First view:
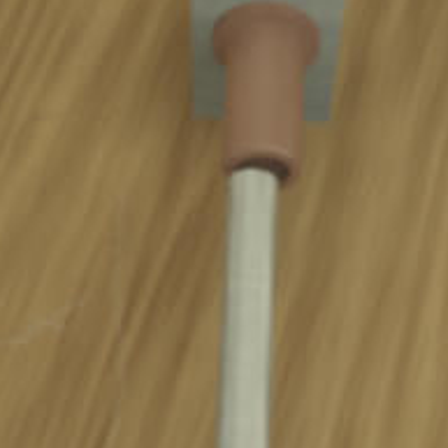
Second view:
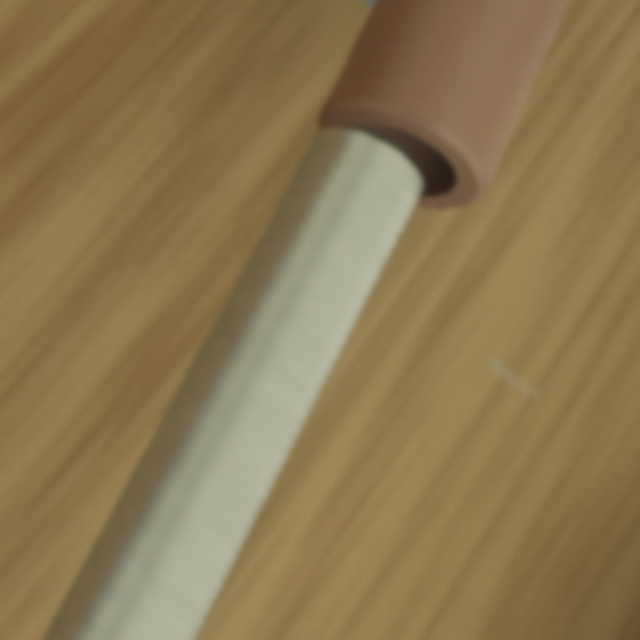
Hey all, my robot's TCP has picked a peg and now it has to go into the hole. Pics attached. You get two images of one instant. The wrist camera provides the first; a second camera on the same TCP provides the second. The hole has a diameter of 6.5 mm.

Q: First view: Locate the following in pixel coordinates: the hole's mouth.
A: (262,171)

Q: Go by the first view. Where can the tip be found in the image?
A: (253,177)

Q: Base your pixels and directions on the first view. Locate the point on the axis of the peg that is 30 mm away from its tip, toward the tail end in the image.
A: (244,409)

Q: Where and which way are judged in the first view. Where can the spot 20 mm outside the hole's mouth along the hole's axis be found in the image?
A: (258,319)

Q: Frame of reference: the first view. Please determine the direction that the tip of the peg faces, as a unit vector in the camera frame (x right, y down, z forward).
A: [0.02, -0.93, 0.38]

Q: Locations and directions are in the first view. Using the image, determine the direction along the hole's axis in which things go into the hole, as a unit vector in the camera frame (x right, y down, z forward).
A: [0.01, -0.91, 0.42]

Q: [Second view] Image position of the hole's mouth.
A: (398,160)

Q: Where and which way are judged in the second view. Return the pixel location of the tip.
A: (374,151)

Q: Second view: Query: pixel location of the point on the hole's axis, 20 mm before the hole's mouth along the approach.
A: (252,476)

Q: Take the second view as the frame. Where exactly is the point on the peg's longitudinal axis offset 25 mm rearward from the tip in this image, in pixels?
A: (165,548)

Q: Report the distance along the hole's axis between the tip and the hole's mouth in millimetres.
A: 0.3 mm

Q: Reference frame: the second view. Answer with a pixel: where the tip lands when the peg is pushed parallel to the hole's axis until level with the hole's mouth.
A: (375,147)

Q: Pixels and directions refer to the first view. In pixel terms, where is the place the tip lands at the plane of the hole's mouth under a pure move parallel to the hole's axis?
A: (253,175)

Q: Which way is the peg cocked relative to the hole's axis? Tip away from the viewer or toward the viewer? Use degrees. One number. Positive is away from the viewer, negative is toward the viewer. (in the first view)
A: -3

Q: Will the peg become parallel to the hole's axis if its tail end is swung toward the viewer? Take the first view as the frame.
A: Yes

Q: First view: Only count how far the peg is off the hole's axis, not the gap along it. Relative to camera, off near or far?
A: Far

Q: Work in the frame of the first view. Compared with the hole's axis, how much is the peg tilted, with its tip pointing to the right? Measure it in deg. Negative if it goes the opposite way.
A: 0

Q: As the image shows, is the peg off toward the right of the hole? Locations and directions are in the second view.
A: No

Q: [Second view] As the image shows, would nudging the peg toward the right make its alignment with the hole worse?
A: No
